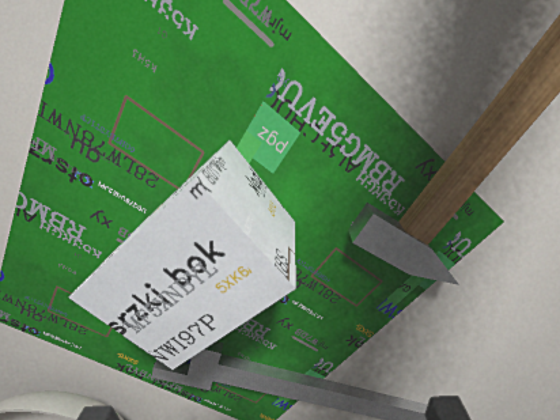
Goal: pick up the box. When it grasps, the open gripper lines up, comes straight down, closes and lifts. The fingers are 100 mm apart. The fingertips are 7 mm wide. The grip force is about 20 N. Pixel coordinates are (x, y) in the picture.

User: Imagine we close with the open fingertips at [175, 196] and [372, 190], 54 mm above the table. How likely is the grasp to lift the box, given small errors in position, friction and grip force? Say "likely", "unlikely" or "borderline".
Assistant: unlikely
